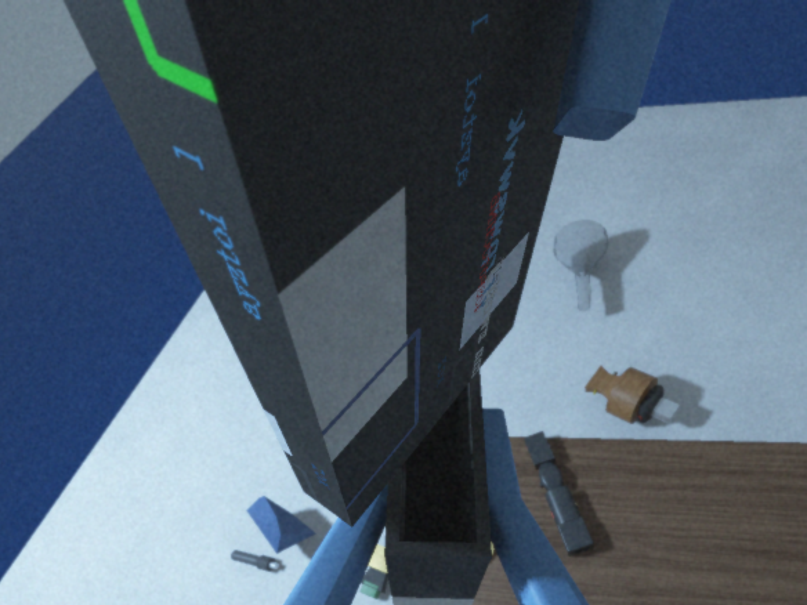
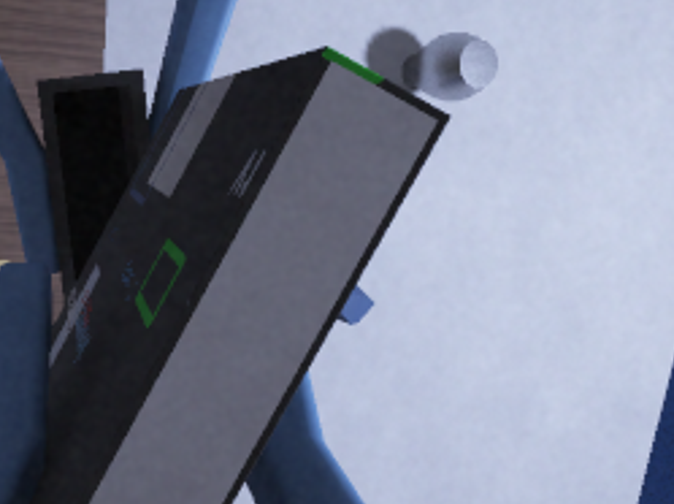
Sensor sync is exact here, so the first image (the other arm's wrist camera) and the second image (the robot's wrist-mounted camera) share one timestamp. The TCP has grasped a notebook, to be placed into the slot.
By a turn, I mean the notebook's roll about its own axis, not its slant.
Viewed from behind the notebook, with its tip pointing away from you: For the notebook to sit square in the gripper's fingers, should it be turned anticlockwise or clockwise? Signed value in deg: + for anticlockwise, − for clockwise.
28

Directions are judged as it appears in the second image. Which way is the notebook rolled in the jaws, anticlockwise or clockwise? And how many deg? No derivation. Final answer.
clockwise, 28°

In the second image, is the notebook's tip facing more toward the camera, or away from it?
away
